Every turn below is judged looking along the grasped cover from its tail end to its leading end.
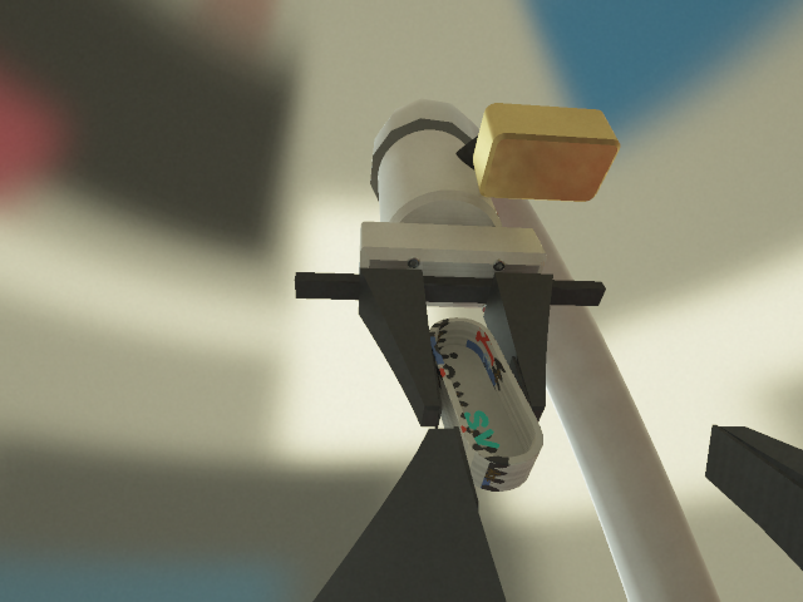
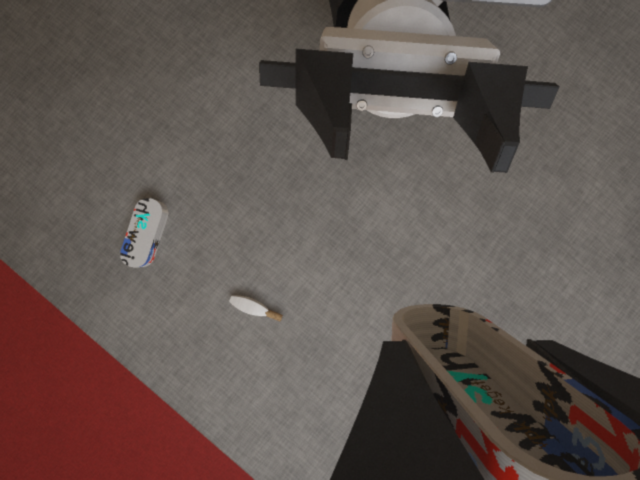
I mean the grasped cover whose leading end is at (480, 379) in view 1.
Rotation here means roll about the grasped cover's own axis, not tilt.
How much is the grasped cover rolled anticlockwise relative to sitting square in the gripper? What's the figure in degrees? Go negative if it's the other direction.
-9

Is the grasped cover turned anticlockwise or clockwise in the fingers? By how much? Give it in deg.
9° clockwise
